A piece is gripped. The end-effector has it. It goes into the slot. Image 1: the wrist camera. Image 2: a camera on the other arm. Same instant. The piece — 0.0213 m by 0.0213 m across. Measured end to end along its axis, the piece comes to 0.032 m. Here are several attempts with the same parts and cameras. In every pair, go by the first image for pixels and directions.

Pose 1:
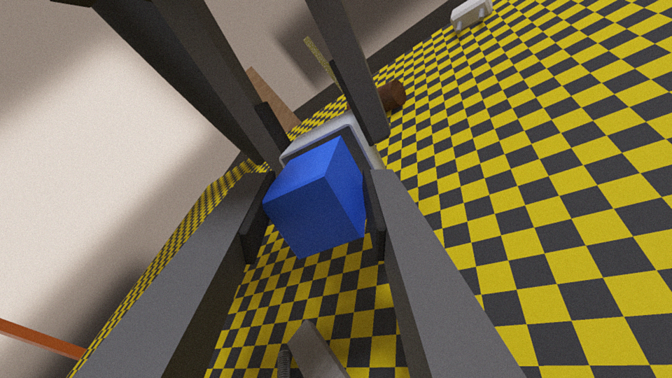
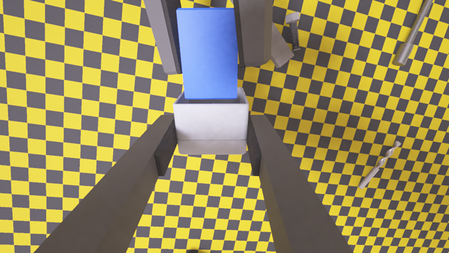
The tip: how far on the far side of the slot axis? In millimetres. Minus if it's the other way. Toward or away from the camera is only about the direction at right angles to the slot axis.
-1.5
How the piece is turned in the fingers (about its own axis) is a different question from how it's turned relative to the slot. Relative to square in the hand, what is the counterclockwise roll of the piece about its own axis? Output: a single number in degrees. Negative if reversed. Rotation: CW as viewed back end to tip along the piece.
27
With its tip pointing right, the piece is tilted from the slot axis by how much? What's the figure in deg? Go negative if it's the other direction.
0
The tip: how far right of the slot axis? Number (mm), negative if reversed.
-1.7
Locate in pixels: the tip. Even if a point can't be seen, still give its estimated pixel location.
(329, 172)

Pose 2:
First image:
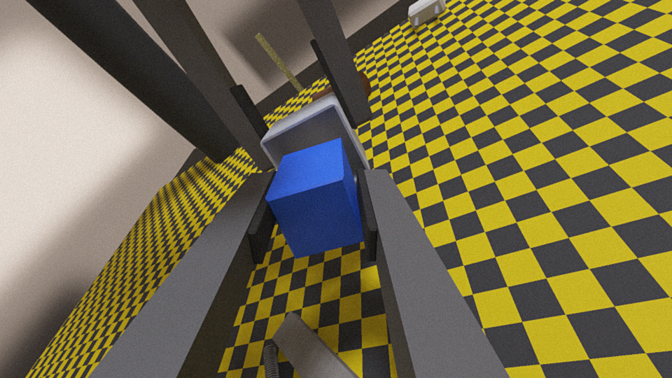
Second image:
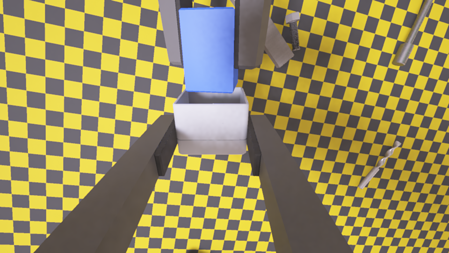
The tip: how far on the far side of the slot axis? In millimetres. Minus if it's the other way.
4.0
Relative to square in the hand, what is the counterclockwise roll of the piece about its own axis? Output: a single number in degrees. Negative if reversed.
16
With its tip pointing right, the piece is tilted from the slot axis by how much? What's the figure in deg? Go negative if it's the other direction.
0
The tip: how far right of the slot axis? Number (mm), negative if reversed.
2.2
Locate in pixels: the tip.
(321, 172)

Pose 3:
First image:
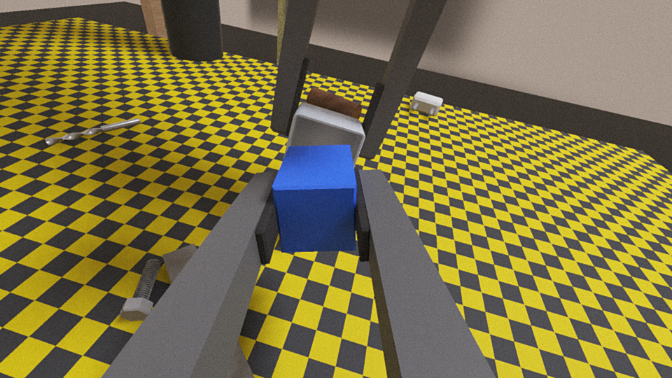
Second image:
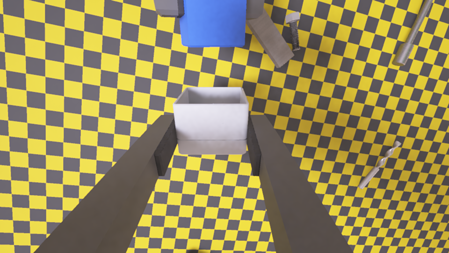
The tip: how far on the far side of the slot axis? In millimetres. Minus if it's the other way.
-2.1
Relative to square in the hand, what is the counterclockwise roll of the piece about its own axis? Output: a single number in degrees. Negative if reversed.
0
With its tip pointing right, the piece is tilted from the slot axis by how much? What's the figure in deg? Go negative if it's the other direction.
0
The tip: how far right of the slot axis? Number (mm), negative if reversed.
0.6
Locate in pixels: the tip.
(320, 172)
